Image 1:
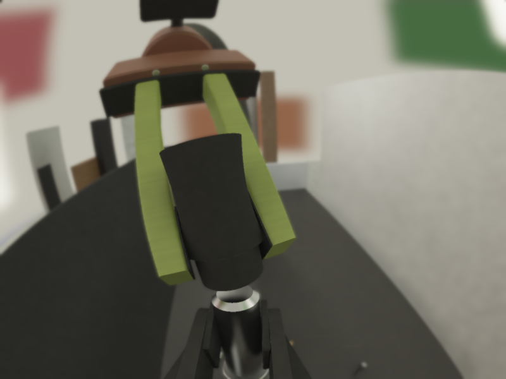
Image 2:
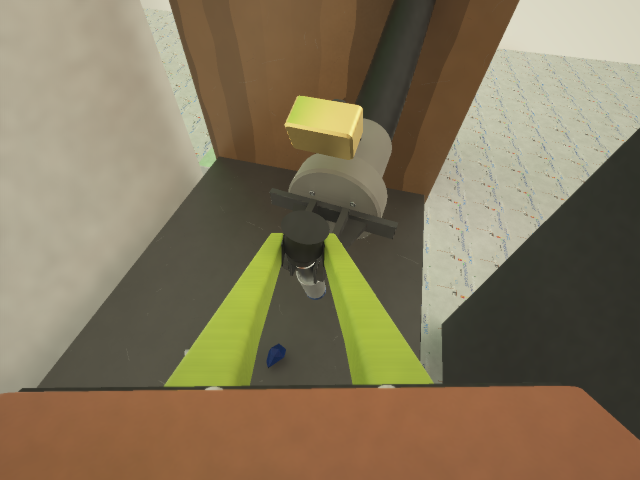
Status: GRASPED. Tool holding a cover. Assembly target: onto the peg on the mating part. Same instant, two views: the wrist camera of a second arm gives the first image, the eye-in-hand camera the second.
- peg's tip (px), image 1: [234, 292]
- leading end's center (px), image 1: [232, 273]
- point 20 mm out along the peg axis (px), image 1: [228, 237]
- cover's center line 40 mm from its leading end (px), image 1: [200, 148]
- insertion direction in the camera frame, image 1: [0.06, 1.00, 0.08]
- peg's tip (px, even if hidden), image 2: [303, 256]
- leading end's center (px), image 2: [302, 252]
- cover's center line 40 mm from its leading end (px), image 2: [305, 228]
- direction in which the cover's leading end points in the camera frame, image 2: [-0.08, 0.35, 0.93]
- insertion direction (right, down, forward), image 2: [0.07, 0.36, 0.93]
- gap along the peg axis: 7.7 mm
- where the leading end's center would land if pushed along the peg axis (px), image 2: [303, 255]
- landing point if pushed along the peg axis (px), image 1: [234, 292]
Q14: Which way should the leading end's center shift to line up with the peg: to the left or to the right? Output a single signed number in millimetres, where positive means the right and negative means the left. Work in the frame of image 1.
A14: 0.0
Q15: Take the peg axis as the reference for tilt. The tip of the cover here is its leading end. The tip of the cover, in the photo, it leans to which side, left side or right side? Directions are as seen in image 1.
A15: right
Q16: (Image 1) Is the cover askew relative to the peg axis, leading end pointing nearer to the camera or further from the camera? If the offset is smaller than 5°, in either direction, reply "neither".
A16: neither
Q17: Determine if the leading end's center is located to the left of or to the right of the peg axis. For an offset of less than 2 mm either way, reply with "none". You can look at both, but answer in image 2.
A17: none
